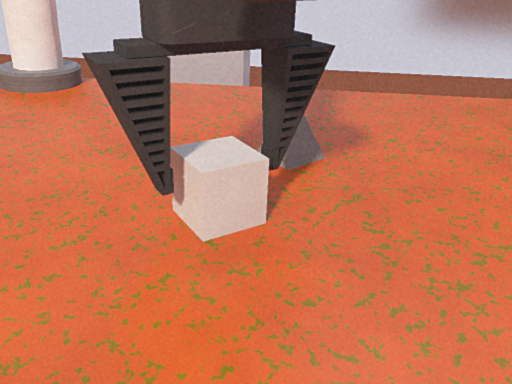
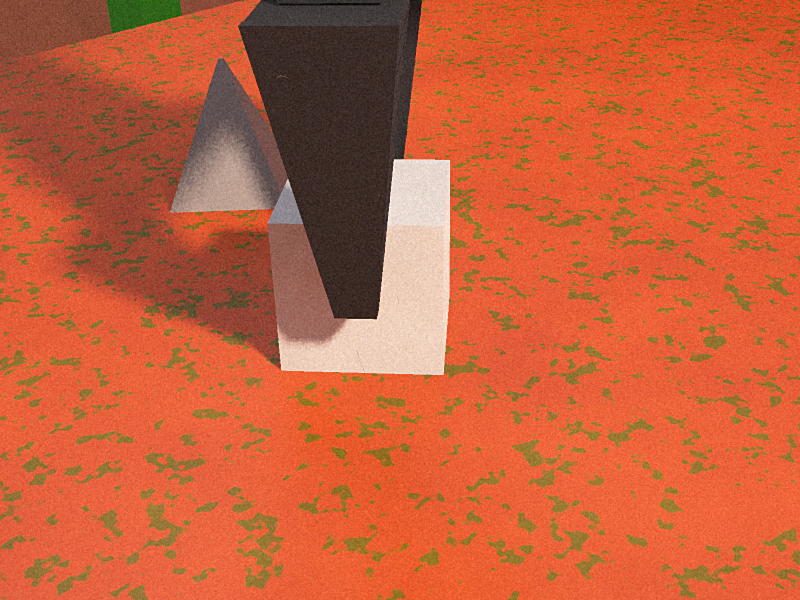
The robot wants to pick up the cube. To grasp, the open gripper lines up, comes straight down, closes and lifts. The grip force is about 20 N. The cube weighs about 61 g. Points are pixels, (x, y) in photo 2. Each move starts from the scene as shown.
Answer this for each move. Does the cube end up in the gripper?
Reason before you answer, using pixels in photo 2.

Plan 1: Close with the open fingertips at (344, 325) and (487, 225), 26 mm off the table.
Way in: clear.
The fingers overlap it by 14 mm from their tips.
They meet a corner or a slope.
That's too steep for friction to hold.
Answer: No.

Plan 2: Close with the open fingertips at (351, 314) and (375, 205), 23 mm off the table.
Way in: clear.
The fingers overlap it by 18 mm from their tips.
Width at the pads: 40 mm
Once gripped, the pads press on it head-on.
Weight: about 61 g
Center of mass: (367, 262), 1 mm horizontally from the middle of where it's gripped
The pads can hold that.
Answer: Yes.

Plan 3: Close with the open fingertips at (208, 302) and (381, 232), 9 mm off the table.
Way in: clear.
The fingers overlap it by 32 mm from their tips.
They only catch its edge, so the first finger pushes it aside.
Answer: No.

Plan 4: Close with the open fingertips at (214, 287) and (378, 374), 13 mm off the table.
Way in: clear.
The fingers overlap it by 28 mm from their tips.
They meet a corner or a slope.
That's too steep for friction to hold.
Answer: No.

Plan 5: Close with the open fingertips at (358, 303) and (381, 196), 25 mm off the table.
Way in: clear.
The fingers overlap it by 15 mm from their tips.
Width at the pads: 40 mm
Once gripped, the pads press on it head-on.
Weight: about 61 g
Center of mass: (367, 262), 1 mm horizontally from the middle of where it's gripped
The pads can hold that.
Answer: Yes.
